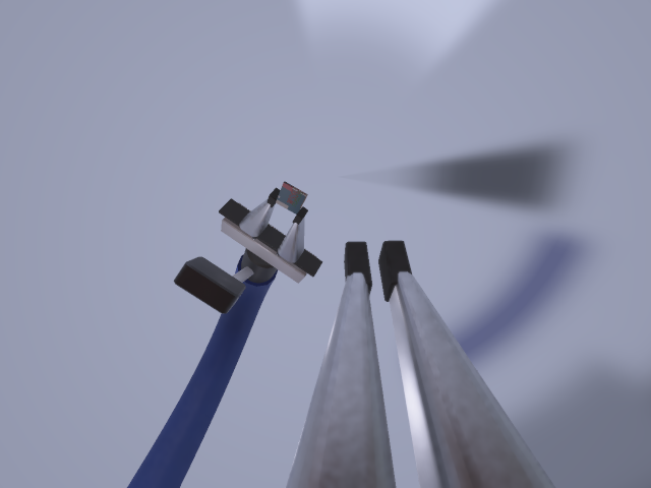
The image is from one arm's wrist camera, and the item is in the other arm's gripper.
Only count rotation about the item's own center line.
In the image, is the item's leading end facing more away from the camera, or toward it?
toward
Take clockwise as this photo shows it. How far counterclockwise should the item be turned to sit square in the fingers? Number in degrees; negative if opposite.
-6
